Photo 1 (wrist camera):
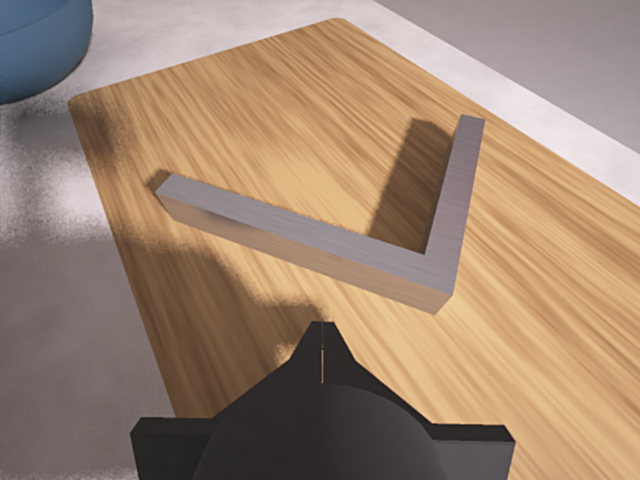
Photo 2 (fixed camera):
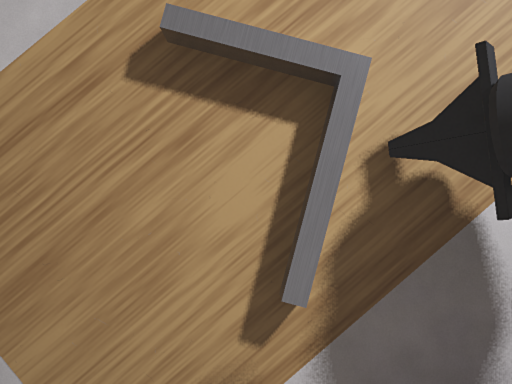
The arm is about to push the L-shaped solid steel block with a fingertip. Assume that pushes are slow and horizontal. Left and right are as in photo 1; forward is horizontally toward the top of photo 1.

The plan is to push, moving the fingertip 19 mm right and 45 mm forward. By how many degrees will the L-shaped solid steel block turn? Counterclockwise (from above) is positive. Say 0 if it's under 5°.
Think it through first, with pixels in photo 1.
The push goes from [322, 328] to [357, 242].
In photo 1, it goes mostly up.
The center of mass is at [366, 218]. Projected to the push's height, it's at [365, 222].
The push's line passes through the center of mass.
Pushing up, through the center of mass, slides it with almost no turn.
Answer: 0

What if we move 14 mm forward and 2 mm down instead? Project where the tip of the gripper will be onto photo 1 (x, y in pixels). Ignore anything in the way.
[322, 300]

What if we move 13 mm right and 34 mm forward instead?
[347, 261]
